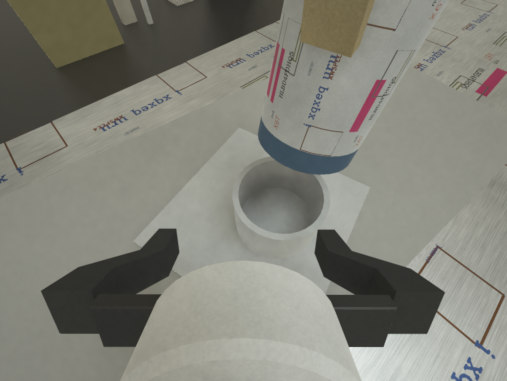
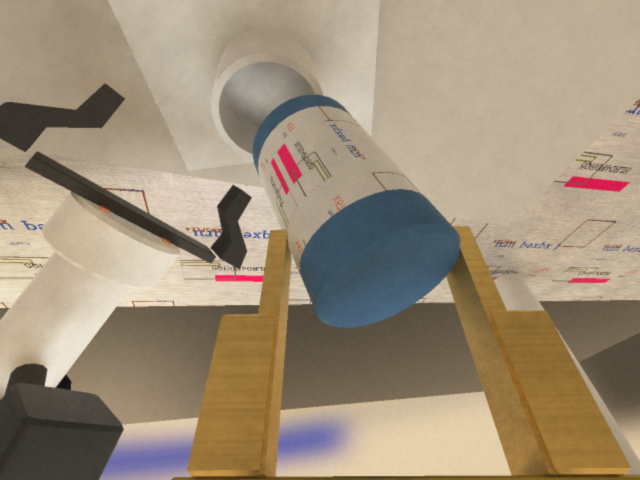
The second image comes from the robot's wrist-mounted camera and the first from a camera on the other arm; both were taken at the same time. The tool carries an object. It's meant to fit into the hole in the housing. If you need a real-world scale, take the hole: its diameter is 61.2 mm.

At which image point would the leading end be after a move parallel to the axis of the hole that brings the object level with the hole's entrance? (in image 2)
(298, 115)

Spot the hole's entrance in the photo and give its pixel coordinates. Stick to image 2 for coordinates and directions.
(270, 115)

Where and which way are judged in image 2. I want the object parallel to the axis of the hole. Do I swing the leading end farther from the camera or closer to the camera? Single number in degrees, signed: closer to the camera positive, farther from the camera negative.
-1

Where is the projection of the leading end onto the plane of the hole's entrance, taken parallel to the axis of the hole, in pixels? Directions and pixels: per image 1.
(294, 177)

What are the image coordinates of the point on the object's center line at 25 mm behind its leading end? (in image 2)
(321, 173)

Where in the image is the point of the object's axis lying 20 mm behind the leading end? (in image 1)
(315, 114)

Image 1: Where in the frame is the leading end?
(303, 143)

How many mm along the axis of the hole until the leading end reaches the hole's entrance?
36 mm

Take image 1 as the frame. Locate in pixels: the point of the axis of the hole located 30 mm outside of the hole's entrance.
(286, 167)

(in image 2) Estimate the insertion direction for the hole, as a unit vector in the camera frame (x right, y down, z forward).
[-0.13, -0.75, 0.65]

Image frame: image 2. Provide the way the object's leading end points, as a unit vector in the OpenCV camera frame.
[-0.36, -0.71, 0.61]

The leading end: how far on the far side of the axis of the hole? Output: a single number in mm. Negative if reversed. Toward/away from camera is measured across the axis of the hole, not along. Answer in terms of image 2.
1

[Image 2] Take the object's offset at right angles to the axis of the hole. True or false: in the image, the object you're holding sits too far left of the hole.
False

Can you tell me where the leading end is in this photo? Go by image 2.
(304, 146)

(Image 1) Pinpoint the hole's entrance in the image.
(280, 193)

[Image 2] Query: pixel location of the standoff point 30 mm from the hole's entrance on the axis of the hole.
(271, 141)
